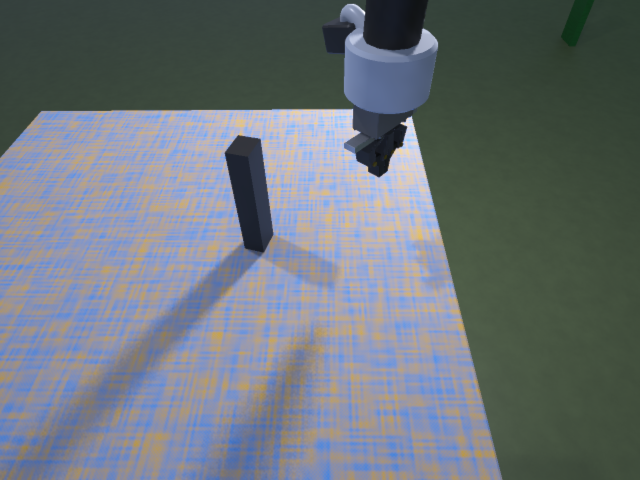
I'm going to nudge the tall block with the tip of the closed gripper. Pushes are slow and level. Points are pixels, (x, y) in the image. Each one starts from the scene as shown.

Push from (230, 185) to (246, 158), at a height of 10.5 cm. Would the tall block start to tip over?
Yes.

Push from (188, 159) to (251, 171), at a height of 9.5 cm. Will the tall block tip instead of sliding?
Yes.
